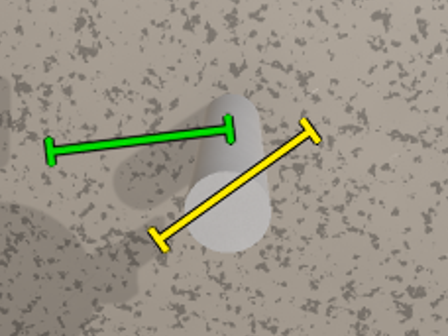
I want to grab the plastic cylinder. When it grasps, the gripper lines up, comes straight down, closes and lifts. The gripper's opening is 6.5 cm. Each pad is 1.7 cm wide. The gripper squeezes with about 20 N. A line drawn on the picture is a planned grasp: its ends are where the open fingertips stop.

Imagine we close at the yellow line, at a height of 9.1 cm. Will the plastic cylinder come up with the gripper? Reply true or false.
true
